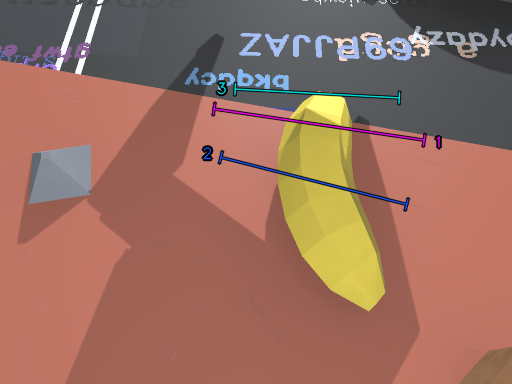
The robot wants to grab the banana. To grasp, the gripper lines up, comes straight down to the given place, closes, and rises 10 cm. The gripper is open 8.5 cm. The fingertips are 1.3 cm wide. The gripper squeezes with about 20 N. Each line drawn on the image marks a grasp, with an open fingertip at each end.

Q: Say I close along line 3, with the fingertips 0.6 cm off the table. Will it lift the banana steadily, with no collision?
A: No.
